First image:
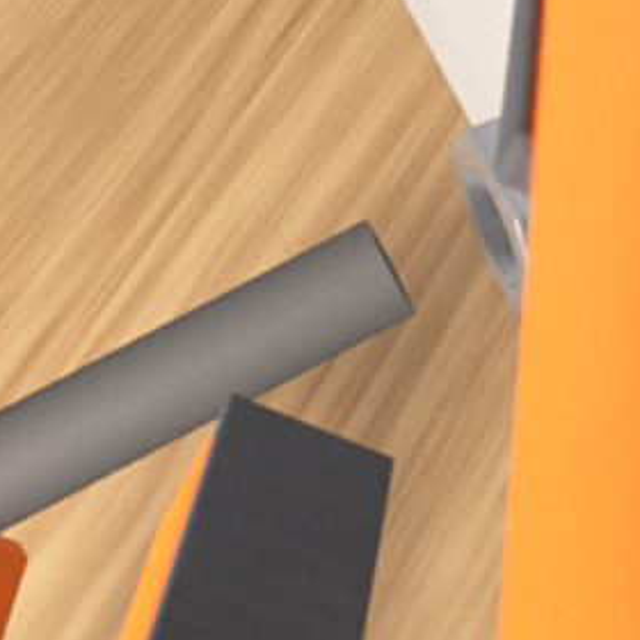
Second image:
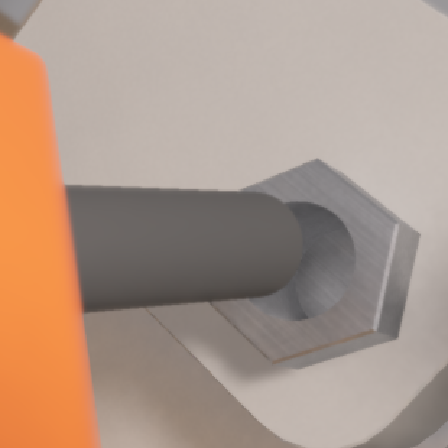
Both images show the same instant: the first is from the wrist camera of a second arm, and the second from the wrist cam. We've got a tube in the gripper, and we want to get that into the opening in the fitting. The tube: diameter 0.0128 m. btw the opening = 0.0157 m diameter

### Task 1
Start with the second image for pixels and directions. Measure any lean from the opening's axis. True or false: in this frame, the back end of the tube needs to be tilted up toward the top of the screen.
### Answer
True
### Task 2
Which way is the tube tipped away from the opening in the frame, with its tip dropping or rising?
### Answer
rising
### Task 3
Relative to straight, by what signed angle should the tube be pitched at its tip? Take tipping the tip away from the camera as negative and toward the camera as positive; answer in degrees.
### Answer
-4°
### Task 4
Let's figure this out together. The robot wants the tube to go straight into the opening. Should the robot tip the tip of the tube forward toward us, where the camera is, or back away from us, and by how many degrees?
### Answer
Back away from us, 4 degrees.
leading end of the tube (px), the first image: (390, 266)
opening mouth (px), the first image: (491, 227)
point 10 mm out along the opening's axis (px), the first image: (415, 258)
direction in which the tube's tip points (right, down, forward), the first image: [0.88, -0.46, 0.07]
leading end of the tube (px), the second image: (253, 244)
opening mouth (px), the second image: (294, 260)
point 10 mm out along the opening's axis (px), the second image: (264, 249)
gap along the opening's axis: 13 mm
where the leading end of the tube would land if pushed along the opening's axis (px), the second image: (293, 259)
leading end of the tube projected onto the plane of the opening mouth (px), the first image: (491, 226)
